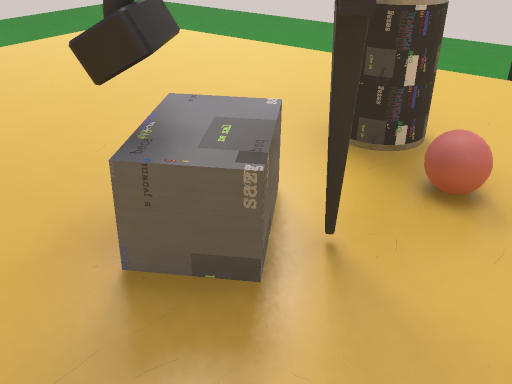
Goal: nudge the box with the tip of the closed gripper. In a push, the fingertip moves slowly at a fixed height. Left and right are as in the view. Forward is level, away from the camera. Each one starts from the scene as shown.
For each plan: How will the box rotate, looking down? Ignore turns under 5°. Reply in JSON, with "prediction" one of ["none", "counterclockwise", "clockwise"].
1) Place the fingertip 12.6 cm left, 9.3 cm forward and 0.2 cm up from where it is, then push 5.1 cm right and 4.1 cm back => {"prediction": "clockwise"}
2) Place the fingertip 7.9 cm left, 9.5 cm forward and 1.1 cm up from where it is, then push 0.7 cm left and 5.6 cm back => {"prediction": "counterclockwise"}
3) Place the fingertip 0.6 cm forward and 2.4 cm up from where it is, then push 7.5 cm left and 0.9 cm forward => {"prediction": "none"}
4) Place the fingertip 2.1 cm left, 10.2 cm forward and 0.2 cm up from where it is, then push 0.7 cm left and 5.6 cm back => {"prediction": "clockwise"}
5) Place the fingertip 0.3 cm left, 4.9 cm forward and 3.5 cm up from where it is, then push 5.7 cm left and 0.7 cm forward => {"prediction": "counterclockwise"}
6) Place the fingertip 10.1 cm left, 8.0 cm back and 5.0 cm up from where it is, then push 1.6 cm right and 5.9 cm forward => {"prediction": "none"}
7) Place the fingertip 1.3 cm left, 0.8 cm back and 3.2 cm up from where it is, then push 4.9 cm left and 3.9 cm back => {"prediction": "clockwise"}
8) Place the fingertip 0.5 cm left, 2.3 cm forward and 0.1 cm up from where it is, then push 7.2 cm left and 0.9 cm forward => {"prediction": "counterclockwise"}
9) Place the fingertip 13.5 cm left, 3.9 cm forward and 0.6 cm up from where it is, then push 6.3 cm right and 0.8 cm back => {"prediction": "clockwise"}
